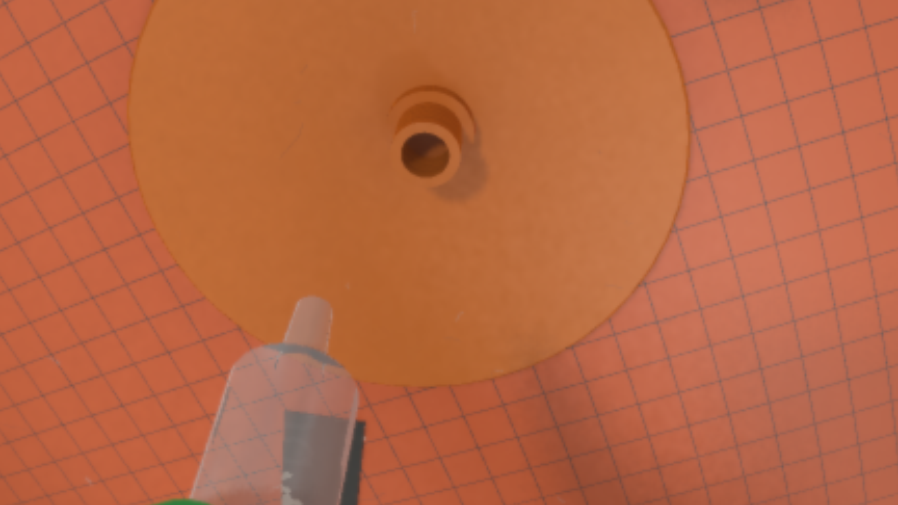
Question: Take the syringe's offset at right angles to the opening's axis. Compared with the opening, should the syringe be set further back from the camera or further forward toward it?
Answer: Further back
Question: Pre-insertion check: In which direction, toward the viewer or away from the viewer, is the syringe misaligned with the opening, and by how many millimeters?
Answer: Toward the viewer, 6 mm
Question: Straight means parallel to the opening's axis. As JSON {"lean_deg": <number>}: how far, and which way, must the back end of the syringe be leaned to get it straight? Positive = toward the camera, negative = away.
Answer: {"lean_deg": 9}
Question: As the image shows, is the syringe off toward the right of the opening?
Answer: No
